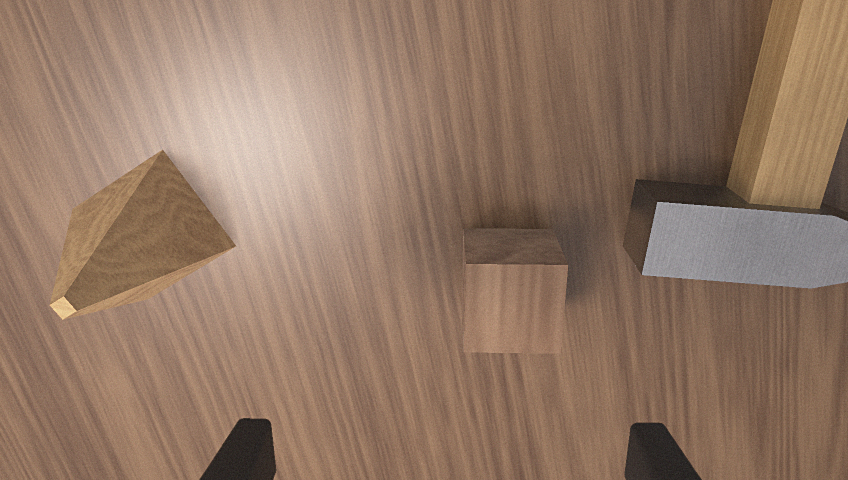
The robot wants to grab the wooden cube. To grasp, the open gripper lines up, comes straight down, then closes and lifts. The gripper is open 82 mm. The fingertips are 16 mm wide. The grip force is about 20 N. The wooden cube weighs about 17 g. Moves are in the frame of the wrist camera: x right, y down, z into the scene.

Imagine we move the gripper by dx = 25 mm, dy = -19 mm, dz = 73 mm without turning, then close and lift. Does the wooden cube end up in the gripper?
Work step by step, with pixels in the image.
Open fingertips: [393, 325] and [634, 327]
Their height above the table: 13 mm
Way in: clear.
The fingers overlap it by 18 mm from their tips.
Width at the pads: 30 mm
Once gripped, the pads press on it head-on.
Weight: about 17 g
Center of mass: [509, 288], 13 mm horizontally from the middle of where it's gripped
The pads can hold that.
Answer: Yes

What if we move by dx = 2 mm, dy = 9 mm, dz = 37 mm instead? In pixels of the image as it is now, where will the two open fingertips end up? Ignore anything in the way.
[309, 437] and [595, 440]

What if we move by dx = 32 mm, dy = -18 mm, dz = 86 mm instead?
[414, 324] and [643, 326]

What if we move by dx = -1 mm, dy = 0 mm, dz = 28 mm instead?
[292, 414] and [592, 418]

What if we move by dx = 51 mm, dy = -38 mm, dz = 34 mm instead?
[479, 276] and [771, 277]

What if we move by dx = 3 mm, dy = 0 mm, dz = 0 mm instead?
[285, 447] and [638, 451]

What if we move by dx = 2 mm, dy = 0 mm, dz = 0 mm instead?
[284, 447] and [637, 451]
